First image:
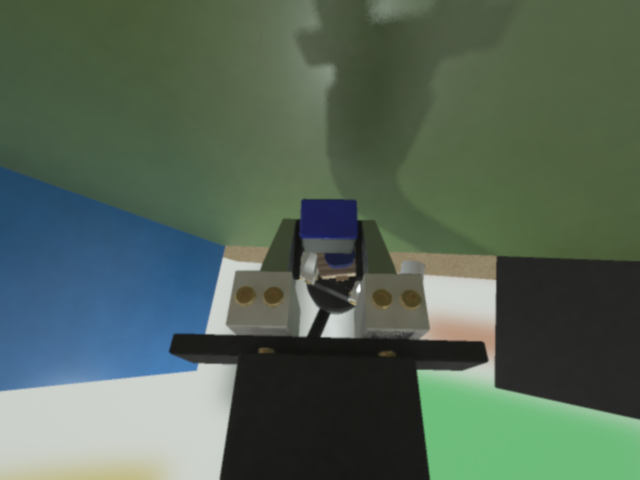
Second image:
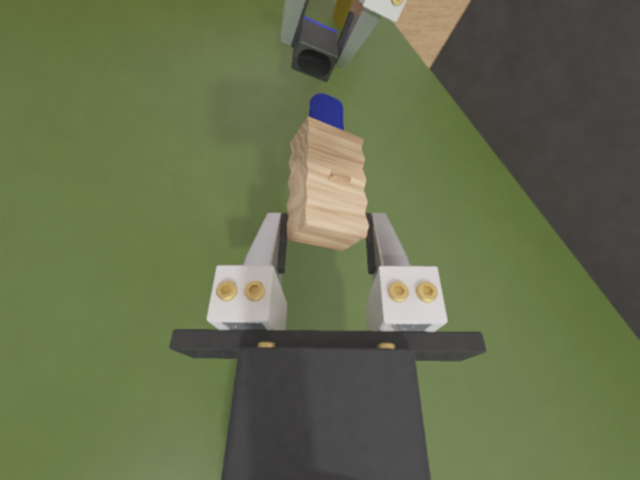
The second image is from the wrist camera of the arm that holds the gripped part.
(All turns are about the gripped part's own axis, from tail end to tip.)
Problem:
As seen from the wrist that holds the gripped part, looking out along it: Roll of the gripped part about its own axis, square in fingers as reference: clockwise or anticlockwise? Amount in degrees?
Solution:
clockwise, 30°
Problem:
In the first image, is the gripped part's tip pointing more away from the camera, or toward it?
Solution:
toward
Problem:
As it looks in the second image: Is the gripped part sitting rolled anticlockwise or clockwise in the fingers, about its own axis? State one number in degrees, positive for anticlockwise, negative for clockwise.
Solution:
-30
